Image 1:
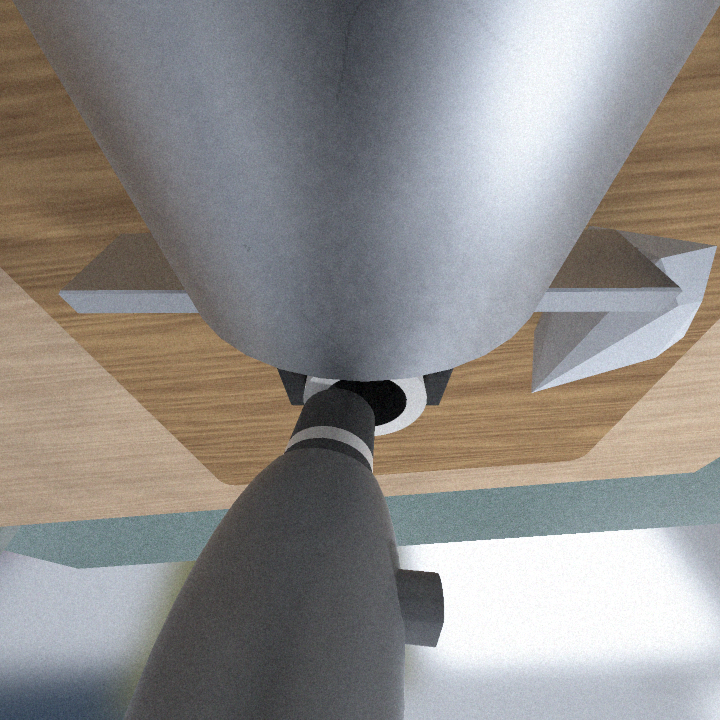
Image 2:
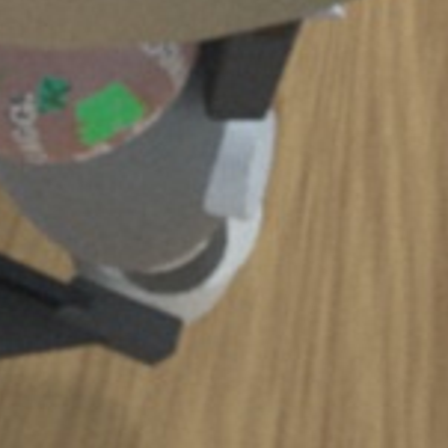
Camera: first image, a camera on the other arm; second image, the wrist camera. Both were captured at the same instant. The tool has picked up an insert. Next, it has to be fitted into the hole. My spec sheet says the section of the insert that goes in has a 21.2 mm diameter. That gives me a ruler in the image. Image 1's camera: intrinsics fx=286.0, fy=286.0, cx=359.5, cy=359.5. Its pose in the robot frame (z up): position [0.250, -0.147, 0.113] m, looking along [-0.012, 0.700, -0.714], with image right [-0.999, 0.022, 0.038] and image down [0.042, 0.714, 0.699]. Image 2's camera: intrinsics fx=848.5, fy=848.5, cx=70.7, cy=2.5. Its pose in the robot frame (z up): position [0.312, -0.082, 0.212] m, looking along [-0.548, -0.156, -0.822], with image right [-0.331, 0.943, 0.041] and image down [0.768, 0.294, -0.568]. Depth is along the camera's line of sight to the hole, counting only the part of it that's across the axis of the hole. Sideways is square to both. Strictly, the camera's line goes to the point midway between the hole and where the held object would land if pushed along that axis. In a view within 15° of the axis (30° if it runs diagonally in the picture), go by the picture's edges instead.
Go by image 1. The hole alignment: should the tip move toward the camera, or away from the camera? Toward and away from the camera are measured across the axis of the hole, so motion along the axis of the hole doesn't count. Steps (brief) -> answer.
Image 1: tip at [338, 417], hole at [364, 403]
Image 2: tip at [169, 236], hole at [165, 197]
Let g be the gap along the axis, d the offset away from image 1's camera, and s the offset to the right in image 1
s ≈ -7.4 mm
In image 1 it looks 4.0 mm out along the axis: 0.79 g + 0.61 d + 0.03 s = 4.0
In image 2 it looks 2.7 mm across the axis (right is positive): 1.0 d + 0.06 s = 2.7
Solving: g = 2.9 mm, d = 3.1 mm
Final answer: toward

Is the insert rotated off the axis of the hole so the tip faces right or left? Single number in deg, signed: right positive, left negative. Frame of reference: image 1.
5

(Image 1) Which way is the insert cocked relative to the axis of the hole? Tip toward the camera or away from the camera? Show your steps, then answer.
If it were straight, the insert would be seen about 55° from end-on
It's seen about 41° from end-on
Its tail end leans 55 - 41 = 14° toward the camera, so its tip points away from the camera
Final answer: away

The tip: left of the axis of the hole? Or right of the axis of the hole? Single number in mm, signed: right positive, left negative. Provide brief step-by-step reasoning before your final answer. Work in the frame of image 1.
Tip at [338, 417], hole at [364, 403]
Gap along the axis ≈ 2.9 mm
Pushed straight in, it lands at [339, 409]
Its miss has a component of 25.2 px left
Scale that way ≈ 3.41 px/mm
Offset = 25.2 / 3.41 = 7.4 mm
Final answer: -7.4
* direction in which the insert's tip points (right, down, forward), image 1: [0.08, -0.47, 0.88]
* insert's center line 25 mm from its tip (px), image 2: [142, 184]
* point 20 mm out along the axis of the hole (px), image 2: [177, 156]
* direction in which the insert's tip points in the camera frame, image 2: [0.26, 0.54, 0.80]
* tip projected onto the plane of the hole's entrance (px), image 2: [167, 240]

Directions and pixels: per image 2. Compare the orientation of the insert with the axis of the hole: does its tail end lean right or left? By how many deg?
15° left

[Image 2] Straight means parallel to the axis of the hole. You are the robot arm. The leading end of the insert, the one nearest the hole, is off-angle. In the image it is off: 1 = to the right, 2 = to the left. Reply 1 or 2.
1

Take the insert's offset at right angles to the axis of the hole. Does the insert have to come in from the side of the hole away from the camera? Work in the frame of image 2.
No

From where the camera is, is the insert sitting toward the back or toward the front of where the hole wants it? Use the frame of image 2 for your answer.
front
